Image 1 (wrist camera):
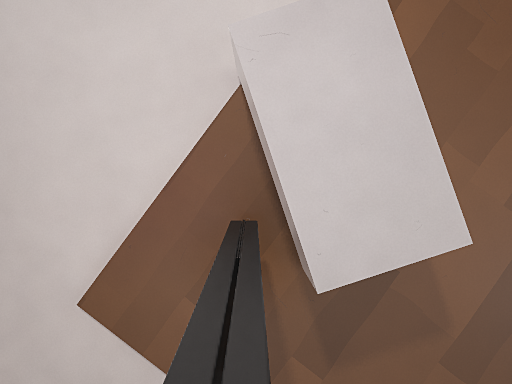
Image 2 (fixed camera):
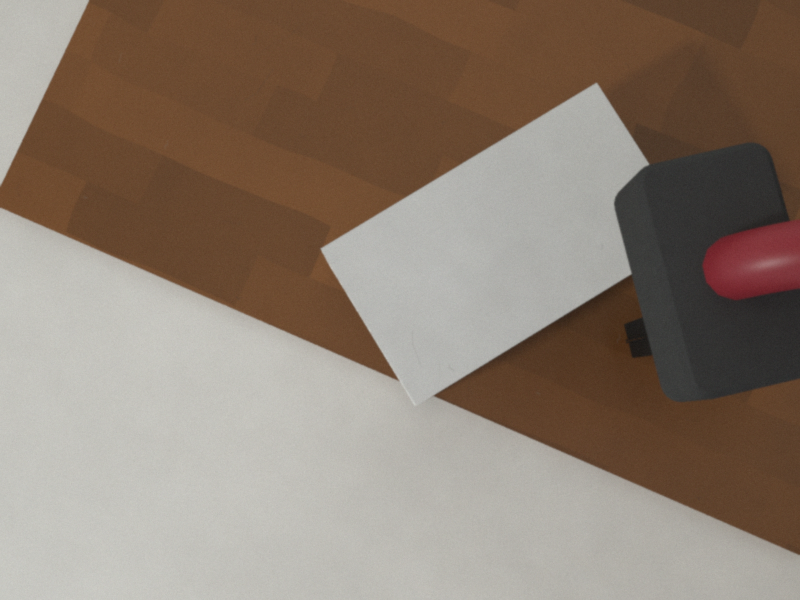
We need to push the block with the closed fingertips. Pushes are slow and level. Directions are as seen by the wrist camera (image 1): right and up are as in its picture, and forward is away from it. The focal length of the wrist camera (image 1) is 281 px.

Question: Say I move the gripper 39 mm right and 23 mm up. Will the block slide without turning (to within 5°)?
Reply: No

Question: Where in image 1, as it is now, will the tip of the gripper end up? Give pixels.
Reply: [325, 186]

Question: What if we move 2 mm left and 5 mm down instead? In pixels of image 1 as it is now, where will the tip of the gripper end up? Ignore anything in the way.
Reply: [239, 244]
